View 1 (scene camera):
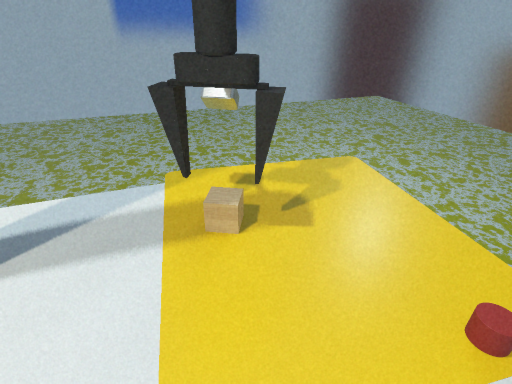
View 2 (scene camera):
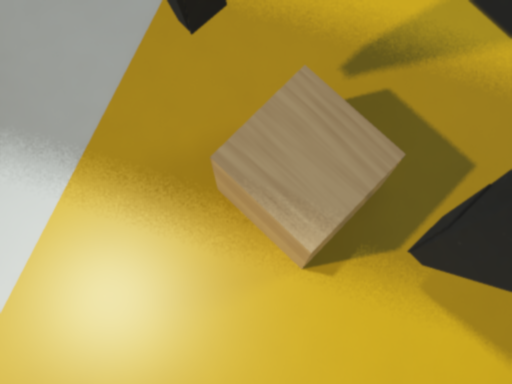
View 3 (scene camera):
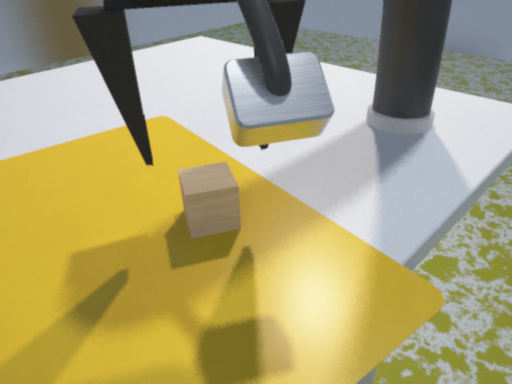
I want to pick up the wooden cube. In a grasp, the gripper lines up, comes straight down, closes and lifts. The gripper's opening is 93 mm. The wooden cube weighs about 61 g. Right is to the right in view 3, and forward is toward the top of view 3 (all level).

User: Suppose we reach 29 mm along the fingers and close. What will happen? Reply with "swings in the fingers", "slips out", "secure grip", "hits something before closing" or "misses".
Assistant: secure grip
